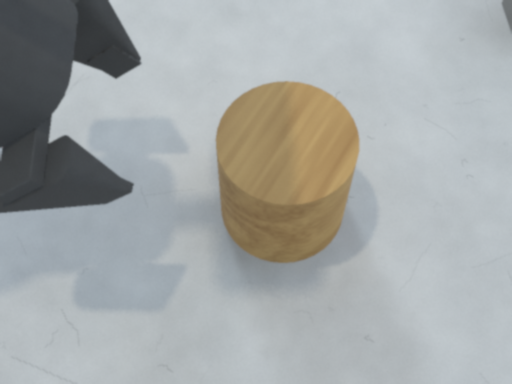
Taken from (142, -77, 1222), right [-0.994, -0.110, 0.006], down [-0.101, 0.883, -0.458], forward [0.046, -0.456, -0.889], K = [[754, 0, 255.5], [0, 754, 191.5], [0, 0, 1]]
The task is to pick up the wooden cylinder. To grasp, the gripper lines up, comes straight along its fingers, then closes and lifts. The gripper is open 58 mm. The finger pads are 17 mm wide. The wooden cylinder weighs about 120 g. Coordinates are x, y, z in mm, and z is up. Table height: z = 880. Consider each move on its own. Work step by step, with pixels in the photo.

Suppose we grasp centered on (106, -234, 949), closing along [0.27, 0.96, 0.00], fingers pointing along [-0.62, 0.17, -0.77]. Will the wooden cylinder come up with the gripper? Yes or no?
Open fingertips: (357, 226) and (399, 113)
Their height above the table: 69 mm
Way in: clear.
Between the pads: nothing. They close 2 mm to the side of it.
Answer: No

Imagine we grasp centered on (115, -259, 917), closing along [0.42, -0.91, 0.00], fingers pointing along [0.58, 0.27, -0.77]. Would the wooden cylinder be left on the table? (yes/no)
Open fingertips: (330, 104) and (376, 206)
Their height above the table: 37 mm
Way in: clear.
The fingers overlap it by 6 mm from their tips.
They meet a corner or a slope.
That's too steep for friction to hold.
Answer: yes
